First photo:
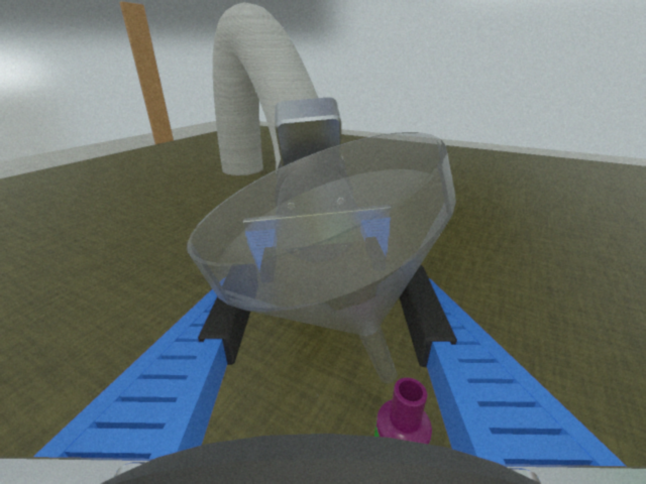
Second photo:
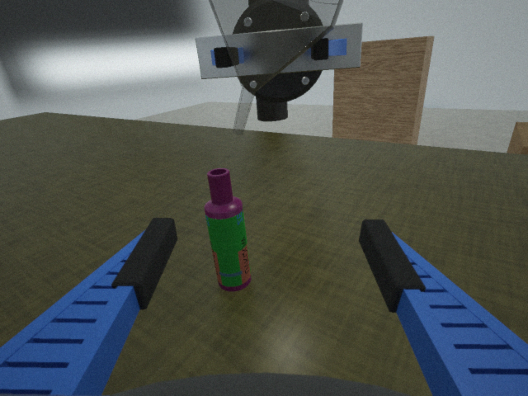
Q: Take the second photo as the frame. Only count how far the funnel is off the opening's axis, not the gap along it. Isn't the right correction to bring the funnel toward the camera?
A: Yes

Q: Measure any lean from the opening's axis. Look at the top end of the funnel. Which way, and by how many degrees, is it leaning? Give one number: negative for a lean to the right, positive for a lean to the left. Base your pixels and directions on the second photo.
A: -20°

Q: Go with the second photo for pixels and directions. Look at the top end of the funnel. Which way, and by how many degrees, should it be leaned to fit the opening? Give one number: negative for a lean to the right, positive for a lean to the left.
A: +20°

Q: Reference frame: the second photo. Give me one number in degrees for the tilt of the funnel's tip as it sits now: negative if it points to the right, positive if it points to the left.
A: +20°

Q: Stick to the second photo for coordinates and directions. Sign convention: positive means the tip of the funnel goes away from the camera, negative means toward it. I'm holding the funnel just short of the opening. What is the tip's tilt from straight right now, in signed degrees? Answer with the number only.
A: 6

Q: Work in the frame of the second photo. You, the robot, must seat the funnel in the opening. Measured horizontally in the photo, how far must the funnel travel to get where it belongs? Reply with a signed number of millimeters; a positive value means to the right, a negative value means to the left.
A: -13 mm

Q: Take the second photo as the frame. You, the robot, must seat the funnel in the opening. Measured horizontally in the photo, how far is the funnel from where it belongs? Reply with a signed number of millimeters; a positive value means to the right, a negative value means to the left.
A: +13 mm
